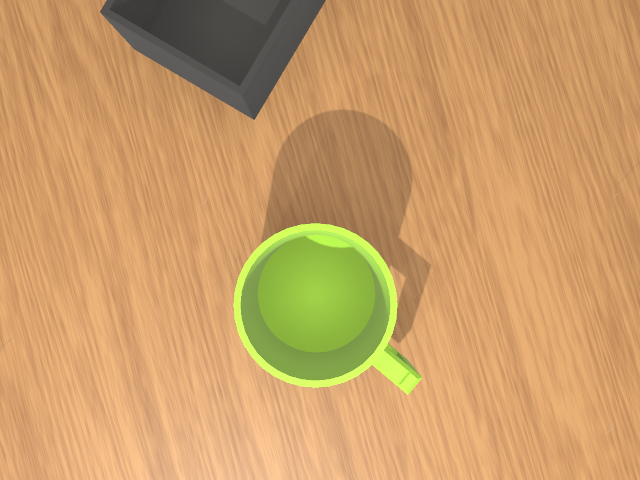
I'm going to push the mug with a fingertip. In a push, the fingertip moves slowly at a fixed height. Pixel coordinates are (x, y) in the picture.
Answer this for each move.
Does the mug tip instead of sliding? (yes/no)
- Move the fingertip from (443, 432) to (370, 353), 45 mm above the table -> no
